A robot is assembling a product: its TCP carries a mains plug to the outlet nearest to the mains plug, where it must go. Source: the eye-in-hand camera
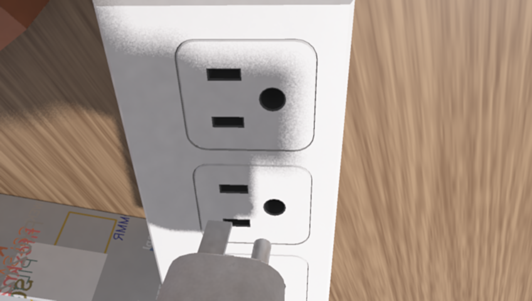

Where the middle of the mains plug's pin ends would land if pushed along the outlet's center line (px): (244, 214)
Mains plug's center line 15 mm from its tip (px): (229, 288)

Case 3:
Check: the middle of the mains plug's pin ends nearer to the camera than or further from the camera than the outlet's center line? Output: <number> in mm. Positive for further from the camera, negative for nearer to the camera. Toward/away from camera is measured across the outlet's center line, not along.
3.2

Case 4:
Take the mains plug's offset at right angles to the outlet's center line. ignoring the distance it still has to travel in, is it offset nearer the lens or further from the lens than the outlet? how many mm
further from the lens, 3.2 mm

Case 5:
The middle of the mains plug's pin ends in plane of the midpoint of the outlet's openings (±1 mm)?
No
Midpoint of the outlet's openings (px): (253, 206)

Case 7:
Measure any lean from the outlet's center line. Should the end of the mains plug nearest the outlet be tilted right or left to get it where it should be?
left
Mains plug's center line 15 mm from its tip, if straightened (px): (234, 287)
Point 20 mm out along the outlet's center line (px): (246, 262)
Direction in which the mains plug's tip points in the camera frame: [0.13, -0.59, 0.80]
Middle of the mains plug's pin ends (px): (240, 241)
